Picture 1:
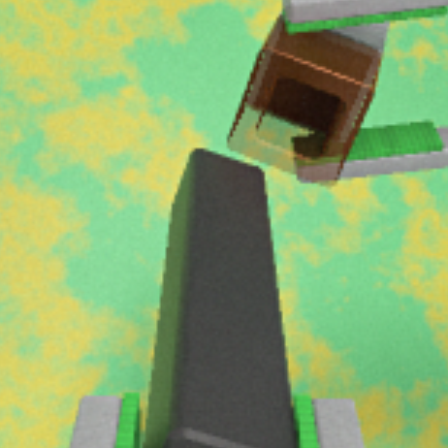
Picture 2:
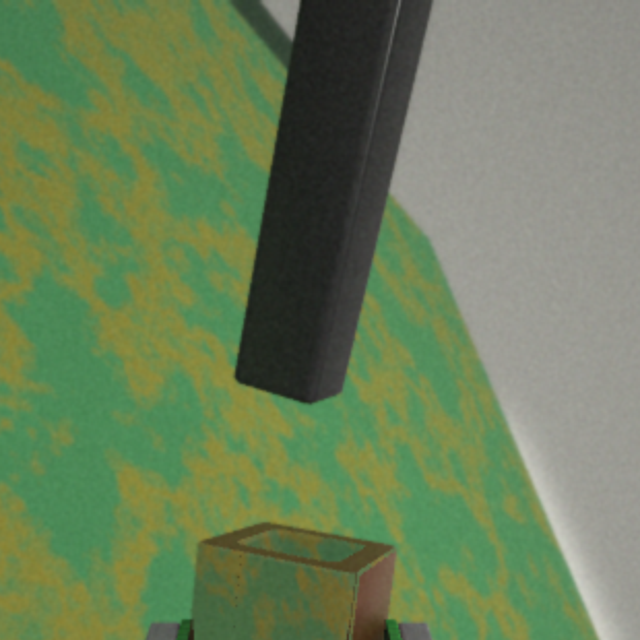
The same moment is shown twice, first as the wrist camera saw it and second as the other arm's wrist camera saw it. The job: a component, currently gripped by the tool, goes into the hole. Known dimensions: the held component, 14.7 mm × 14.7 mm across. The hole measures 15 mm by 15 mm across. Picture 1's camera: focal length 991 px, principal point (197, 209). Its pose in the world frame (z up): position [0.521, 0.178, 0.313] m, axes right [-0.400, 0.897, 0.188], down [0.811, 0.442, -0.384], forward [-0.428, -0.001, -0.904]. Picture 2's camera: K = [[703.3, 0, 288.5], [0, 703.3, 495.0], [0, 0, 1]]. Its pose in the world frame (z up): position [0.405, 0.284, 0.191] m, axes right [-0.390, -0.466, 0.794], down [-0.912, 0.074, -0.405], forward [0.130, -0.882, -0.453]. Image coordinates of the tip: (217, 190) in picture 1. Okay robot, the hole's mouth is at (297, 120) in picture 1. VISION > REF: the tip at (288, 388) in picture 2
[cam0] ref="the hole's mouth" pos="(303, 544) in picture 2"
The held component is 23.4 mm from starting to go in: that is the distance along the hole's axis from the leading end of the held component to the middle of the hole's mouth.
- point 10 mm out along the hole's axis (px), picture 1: (290, 140)
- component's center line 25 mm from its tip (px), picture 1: (217, 245)
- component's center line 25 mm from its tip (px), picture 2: (320, 230)
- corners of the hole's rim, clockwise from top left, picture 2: (237, 542), (277, 529), (363, 545), (333, 561)
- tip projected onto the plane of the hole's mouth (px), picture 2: (273, 526)
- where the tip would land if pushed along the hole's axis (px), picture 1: (241, 140)
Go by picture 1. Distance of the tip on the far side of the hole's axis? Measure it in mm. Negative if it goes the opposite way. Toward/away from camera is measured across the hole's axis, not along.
9.3
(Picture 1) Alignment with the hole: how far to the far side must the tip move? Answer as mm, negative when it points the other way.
-9.3
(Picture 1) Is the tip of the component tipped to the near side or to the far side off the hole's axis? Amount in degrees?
10° to the far side
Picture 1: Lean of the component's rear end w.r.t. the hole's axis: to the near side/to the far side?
near side
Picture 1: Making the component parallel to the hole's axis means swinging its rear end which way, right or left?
left
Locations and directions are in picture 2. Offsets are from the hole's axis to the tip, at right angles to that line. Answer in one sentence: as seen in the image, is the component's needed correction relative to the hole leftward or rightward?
Its needed correction is rightward.
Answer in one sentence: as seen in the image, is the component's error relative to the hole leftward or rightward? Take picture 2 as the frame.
Its error is leftward.
